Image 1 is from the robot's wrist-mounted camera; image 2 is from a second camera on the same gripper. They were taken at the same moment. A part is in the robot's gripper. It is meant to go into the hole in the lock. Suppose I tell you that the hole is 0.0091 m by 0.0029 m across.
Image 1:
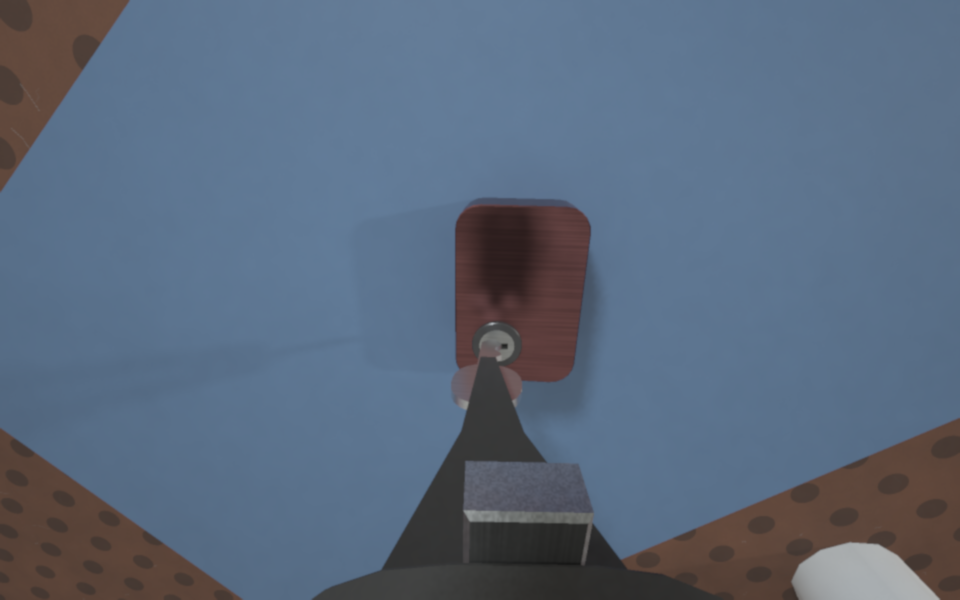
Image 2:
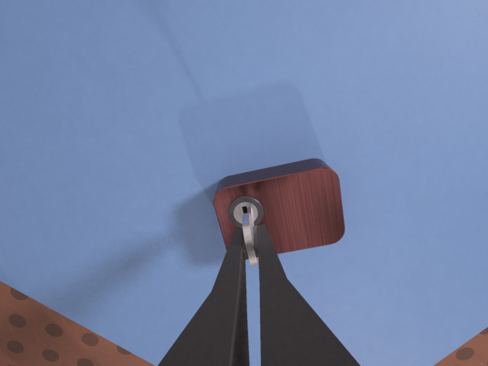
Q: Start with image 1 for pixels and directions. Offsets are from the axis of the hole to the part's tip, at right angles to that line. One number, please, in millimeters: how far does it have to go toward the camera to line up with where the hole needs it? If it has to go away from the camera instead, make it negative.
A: -3 mm

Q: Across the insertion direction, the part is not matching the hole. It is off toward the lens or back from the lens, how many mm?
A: Toward the lens, 3 mm.

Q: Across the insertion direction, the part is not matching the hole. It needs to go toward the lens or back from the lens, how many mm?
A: Back from the lens, 3 mm.

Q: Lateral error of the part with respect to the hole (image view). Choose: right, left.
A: Left

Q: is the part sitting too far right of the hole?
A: no
